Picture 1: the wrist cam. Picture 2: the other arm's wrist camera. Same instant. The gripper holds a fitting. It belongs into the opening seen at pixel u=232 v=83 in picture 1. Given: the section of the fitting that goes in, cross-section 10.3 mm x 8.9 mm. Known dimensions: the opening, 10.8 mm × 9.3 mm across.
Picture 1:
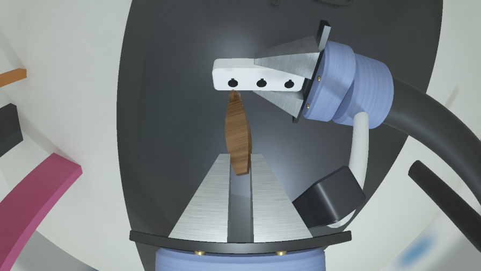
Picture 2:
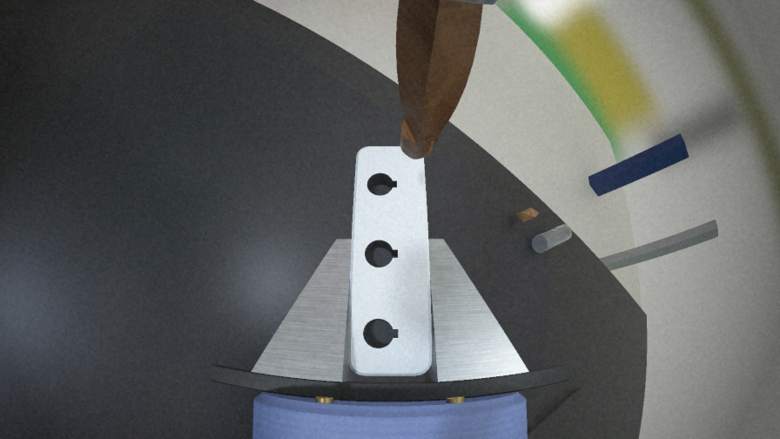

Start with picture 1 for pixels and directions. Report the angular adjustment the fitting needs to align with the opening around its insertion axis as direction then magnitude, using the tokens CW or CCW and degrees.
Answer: CW 20
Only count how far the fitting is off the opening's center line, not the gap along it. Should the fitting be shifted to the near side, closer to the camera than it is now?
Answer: No
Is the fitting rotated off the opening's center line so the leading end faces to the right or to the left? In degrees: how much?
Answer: 5 deg left
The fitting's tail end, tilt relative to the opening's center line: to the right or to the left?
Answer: right
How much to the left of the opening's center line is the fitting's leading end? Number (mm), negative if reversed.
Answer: -1
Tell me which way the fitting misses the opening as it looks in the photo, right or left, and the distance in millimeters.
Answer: Right, 1 millimeter
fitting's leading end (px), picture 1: [234, 92]
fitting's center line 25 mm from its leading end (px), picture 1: [236, 117]
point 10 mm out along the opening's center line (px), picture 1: [232, 91]
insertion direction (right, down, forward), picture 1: [0.00, -0.84, 0.54]
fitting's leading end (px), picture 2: [415, 151]
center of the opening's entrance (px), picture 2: [380, 184]
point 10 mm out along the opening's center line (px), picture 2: [379, 169]
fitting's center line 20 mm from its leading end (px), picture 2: [422, 107]
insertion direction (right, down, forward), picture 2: [0.00, 0.38, 0.92]
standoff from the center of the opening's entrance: 23 mm
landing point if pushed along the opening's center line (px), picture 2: [410, 189]
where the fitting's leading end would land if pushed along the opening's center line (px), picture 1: [235, 74]
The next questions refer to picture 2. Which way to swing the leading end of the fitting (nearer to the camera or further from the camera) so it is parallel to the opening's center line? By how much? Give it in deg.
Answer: 5 deg nearer
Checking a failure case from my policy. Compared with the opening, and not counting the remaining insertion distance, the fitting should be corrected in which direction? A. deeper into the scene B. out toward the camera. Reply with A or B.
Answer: A
